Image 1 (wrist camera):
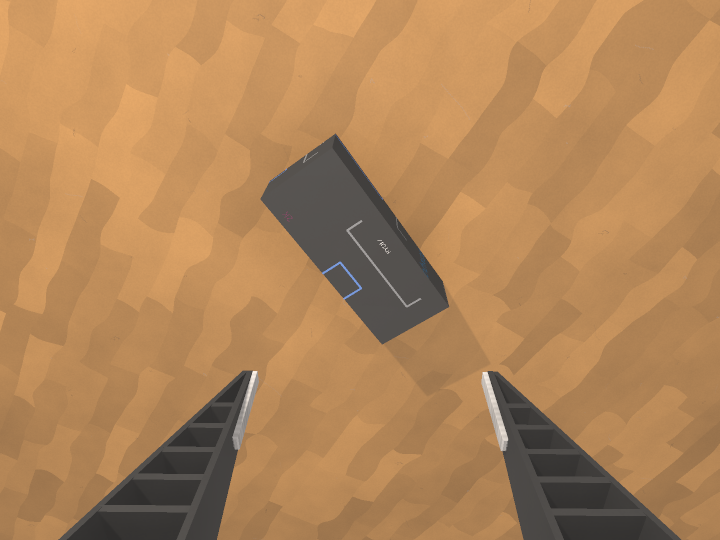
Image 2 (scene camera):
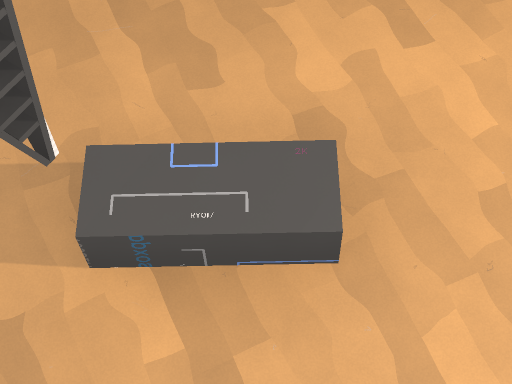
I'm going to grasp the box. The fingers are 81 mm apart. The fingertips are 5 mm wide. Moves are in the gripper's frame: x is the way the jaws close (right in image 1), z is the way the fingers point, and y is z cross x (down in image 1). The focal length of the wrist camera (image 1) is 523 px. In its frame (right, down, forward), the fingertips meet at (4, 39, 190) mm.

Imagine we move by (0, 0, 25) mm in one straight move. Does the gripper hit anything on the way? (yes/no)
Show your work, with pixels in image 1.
Path of the gripper's tip: (369, 376) to (369, 337)
Height above the table: 94 mm to 69 mm
Nothing is in the way.
Answer: no
